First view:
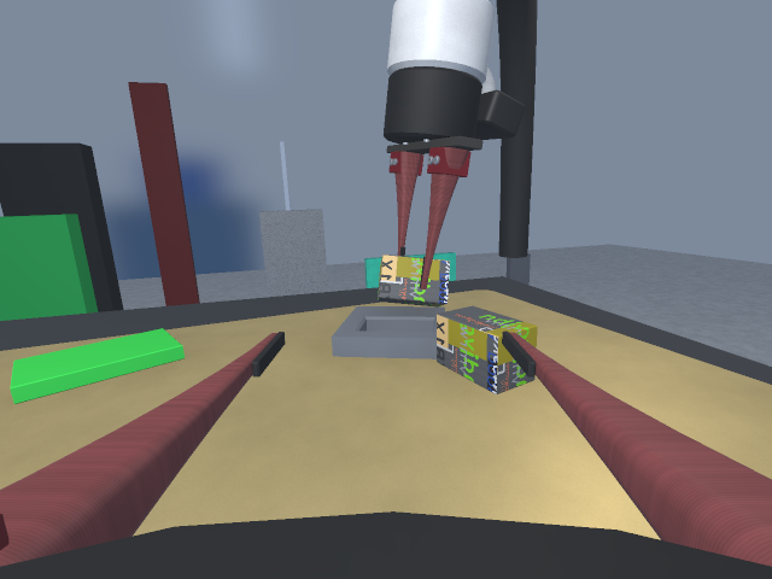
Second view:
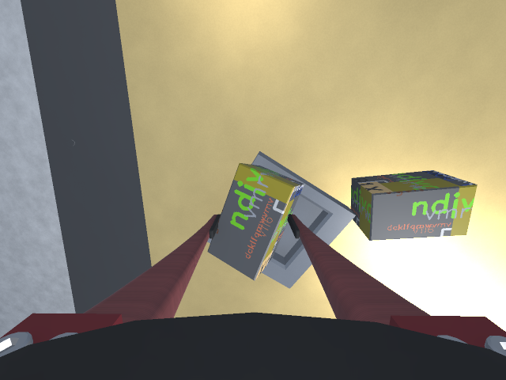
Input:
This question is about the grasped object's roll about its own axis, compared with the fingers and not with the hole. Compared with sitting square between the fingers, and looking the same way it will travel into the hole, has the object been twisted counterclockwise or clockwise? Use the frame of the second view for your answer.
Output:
clockwise
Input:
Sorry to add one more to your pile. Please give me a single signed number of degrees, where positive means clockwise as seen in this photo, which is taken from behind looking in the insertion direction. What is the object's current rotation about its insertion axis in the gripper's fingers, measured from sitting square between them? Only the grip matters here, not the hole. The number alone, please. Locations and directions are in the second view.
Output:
22
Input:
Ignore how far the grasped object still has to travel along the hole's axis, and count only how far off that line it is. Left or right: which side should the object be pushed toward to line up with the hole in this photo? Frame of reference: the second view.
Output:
right
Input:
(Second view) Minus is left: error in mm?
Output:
-14.1 mm
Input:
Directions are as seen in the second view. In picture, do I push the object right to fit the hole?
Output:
Yes
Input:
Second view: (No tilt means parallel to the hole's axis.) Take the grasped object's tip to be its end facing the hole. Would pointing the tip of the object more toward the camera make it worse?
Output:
No
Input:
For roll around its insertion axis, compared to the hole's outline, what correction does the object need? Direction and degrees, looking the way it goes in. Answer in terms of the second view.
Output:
Clockwise 13°
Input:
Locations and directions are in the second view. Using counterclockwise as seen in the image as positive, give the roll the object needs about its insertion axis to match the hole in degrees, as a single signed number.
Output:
-13
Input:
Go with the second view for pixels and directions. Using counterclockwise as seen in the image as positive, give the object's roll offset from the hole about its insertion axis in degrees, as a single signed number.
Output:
13
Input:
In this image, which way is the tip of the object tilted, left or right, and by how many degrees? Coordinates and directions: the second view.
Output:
Right, 15 degrees
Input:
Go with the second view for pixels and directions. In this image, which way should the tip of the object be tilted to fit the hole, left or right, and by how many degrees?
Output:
Left, 15 degrees
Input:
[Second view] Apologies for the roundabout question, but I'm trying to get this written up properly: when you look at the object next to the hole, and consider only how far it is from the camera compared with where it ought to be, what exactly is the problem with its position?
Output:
It's too close to the camera
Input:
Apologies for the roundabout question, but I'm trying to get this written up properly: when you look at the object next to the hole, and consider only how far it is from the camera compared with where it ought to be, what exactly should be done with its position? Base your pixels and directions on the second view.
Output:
Move it farther from the camera
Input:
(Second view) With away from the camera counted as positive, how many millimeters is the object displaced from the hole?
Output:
-21.2 mm
